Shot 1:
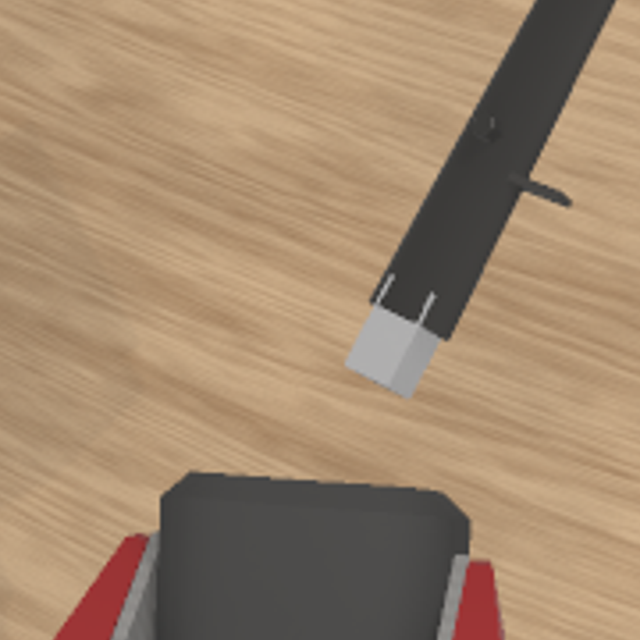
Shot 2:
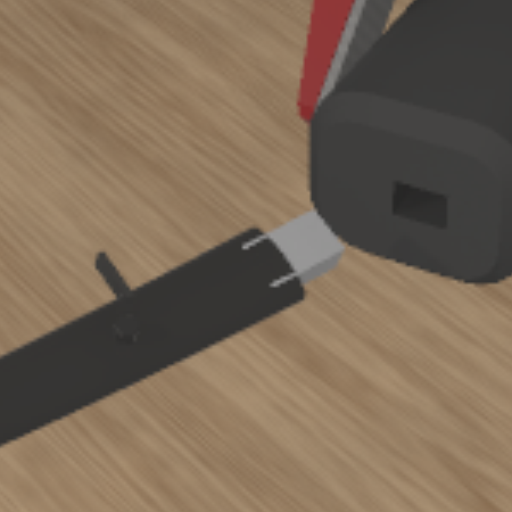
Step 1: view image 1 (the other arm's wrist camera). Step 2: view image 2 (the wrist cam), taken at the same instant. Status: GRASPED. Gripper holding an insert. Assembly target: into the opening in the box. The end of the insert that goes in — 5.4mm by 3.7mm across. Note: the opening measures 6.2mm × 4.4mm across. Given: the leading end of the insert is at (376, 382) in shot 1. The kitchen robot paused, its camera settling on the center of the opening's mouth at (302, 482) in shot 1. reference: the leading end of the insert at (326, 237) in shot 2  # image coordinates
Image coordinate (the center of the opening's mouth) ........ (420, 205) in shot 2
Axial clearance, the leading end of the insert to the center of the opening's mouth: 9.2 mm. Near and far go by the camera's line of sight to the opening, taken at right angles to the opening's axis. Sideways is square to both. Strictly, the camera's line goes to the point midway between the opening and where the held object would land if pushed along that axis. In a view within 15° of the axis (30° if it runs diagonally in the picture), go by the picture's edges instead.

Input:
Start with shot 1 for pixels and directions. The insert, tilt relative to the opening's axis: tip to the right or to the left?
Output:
left
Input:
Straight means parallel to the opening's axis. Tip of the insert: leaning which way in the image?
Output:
Left
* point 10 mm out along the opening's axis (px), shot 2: (378, 259)
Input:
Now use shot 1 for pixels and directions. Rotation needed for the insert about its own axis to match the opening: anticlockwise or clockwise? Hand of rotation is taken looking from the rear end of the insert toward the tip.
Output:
anticlockwise
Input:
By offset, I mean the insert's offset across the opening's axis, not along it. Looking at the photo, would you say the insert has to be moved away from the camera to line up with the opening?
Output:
Yes
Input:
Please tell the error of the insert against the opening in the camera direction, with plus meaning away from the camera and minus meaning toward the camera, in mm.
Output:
-2 mm
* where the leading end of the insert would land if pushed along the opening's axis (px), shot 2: (366, 189)
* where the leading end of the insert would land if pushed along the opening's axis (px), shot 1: (371, 487)
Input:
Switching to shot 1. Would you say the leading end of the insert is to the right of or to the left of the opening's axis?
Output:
right
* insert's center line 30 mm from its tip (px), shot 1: (529, 88)
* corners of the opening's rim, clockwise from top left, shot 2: (393, 180), (448, 196), (446, 229), (392, 214)
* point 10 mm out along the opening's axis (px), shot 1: (308, 370)
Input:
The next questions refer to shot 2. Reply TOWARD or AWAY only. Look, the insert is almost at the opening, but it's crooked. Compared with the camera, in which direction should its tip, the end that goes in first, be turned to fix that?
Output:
AWAY
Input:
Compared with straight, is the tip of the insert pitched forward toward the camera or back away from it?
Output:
The tip is pitched forward toward the camera.
